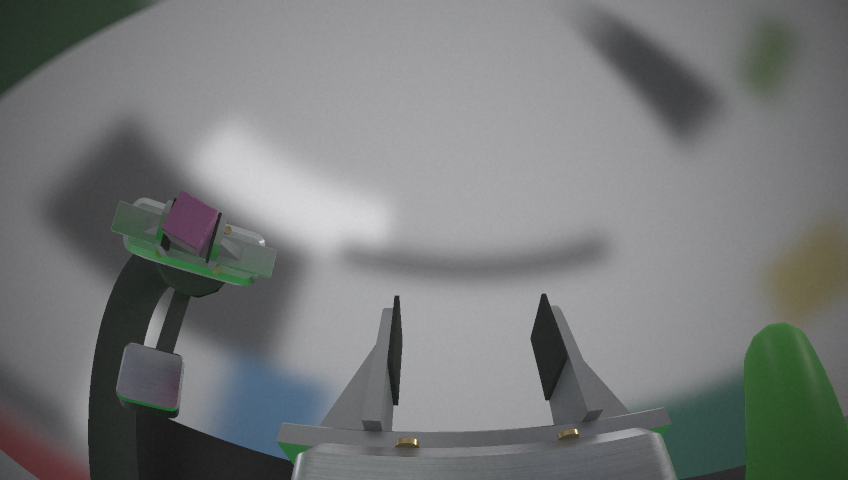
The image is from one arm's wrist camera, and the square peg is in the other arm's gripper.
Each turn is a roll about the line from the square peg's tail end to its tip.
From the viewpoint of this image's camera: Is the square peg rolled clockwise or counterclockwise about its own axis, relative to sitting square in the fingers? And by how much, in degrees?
clockwise, 12.0°
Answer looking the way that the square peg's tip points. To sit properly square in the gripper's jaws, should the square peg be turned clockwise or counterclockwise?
clockwise
